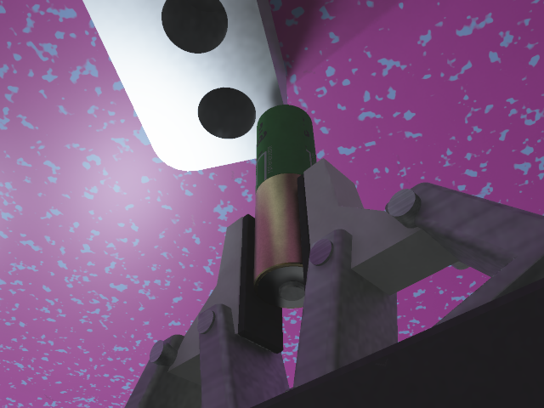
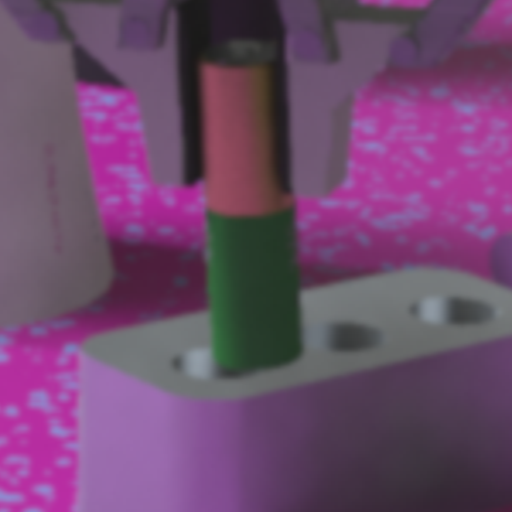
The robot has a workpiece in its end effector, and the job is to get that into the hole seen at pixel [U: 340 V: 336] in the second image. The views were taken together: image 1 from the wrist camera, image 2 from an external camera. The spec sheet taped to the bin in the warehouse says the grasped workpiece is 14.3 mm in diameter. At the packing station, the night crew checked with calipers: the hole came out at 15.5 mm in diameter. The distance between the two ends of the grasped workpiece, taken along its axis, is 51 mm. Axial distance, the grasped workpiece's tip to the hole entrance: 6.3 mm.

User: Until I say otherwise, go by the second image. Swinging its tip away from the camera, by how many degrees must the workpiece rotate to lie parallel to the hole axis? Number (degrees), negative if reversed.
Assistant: -3
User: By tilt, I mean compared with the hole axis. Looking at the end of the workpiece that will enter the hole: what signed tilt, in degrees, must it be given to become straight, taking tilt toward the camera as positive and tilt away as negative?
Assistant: 3°
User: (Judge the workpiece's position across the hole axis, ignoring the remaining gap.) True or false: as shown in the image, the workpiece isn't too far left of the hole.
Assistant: False
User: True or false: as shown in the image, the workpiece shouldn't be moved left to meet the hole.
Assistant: True
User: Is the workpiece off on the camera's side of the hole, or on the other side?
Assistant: the camera's side
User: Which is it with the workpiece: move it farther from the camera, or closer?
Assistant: Move it farther from the camera, 29.9 mm.
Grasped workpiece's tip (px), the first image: (284, 127)
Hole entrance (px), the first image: (194, 21)
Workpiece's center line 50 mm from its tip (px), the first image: (292, 288)
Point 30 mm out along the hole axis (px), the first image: (175, 78)
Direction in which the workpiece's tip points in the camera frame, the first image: [-0.01, -0.70, 0.71]
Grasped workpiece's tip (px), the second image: (257, 355)
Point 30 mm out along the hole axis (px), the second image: (347, 164)
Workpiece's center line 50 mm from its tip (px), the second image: (243, 52)
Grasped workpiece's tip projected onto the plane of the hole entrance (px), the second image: (256, 393)
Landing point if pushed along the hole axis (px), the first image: (284, 115)
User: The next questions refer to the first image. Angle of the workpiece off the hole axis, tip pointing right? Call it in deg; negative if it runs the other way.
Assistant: -1
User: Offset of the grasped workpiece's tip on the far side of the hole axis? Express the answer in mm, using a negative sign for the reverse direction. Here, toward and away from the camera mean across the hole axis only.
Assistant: +21.5
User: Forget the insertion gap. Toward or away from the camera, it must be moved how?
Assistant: Toward the camera
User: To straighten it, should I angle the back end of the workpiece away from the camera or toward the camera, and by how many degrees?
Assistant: Toward the camera, 5 degrees
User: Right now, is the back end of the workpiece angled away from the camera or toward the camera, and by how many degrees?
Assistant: Away from the camera, 5 degrees
